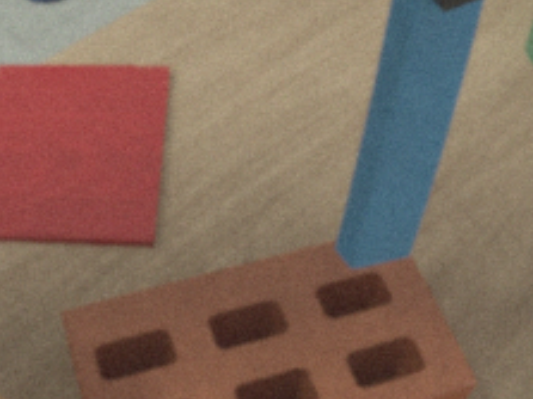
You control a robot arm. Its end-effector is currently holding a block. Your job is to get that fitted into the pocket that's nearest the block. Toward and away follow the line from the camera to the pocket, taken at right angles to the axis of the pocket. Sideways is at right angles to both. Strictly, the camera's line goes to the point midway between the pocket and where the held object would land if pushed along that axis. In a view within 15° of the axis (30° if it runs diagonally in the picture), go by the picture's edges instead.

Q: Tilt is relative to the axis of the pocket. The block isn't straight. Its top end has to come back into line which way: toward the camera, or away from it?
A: toward
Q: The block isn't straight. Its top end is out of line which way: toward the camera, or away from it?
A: away
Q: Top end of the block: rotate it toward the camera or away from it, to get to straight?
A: Toward
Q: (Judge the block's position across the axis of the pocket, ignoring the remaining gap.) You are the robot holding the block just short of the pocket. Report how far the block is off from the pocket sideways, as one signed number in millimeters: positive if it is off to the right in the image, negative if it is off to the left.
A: +1 mm
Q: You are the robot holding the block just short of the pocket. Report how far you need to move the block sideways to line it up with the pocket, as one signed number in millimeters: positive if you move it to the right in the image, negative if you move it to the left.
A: -1 mm
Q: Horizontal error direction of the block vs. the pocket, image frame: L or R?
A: R
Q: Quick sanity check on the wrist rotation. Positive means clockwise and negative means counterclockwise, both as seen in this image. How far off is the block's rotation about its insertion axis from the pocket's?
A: -5°
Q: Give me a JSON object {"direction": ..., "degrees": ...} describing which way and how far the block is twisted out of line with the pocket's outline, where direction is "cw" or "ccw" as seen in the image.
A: {"direction": "ccw", "degrees": 5}
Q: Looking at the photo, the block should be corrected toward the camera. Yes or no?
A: No
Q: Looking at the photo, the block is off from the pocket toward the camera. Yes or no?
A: Yes
